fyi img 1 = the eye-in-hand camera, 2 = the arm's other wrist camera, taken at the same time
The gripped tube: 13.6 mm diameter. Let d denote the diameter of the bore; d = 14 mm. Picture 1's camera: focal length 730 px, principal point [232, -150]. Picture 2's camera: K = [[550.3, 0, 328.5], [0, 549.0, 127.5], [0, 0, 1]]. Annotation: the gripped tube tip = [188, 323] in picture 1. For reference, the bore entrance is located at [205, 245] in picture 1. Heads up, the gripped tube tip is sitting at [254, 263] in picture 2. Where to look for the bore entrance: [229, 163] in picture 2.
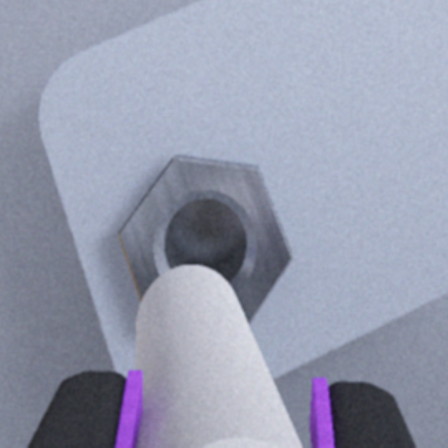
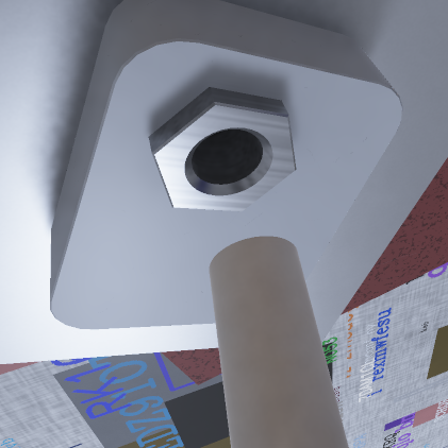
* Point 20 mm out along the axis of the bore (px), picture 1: [199, 276]
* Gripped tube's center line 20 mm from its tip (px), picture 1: [201, 384]
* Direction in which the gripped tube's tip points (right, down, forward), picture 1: [-0.12, 0.30, 0.95]
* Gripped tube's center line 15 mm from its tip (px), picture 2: [272, 358]
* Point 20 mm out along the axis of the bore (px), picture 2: [256, 240]
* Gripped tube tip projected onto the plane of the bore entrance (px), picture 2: [217, 151]
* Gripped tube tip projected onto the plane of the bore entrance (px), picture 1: [199, 272]
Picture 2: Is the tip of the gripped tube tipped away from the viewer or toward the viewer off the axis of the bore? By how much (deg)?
4° toward
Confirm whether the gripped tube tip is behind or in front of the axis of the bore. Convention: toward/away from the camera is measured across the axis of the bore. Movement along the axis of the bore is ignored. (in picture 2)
In front
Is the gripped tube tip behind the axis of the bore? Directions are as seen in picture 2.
No
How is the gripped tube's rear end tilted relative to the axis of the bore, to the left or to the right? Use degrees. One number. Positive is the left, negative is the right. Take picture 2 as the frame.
+6
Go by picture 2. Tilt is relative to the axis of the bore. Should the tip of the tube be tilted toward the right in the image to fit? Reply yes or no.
no
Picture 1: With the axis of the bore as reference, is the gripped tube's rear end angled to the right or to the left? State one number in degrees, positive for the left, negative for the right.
-7
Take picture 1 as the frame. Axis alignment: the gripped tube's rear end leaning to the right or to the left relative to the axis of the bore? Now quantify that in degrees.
7° right
